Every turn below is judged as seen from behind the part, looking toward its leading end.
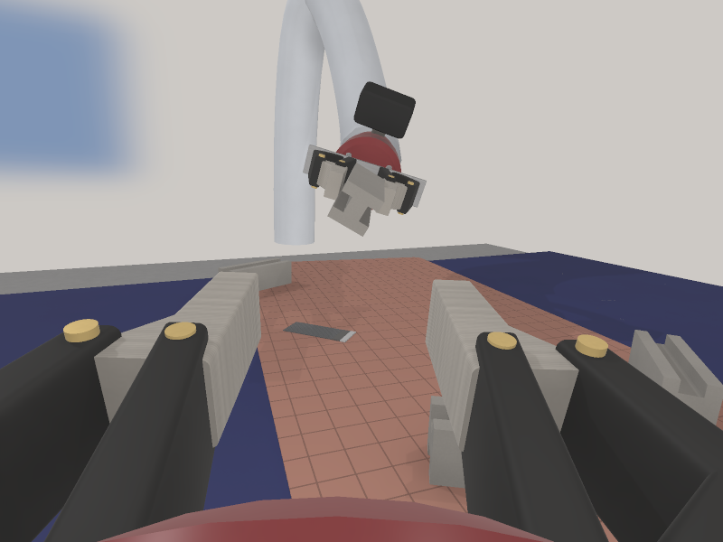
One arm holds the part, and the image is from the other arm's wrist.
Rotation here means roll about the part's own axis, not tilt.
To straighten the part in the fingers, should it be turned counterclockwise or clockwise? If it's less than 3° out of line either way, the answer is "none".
Clockwise

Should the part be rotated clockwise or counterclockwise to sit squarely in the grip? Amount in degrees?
Clockwise, 14°
